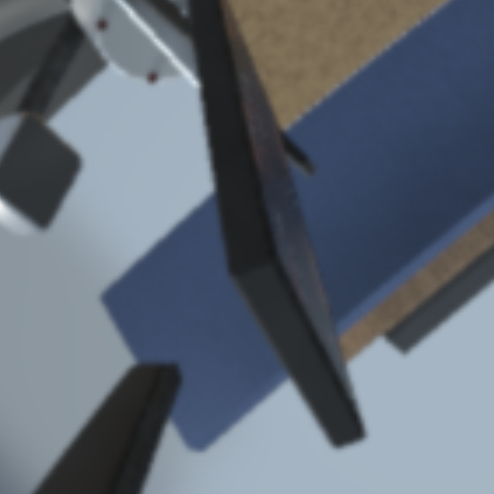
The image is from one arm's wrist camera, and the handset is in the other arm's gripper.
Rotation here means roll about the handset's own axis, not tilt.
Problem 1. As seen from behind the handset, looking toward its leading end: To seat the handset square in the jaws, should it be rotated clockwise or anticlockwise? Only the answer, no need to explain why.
clockwise
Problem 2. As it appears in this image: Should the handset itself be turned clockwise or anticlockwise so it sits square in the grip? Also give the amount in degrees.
15 degrees anticlockwise
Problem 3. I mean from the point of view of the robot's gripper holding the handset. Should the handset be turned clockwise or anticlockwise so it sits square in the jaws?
clockwise
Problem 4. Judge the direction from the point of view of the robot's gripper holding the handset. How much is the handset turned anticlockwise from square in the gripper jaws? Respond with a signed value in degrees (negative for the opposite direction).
15
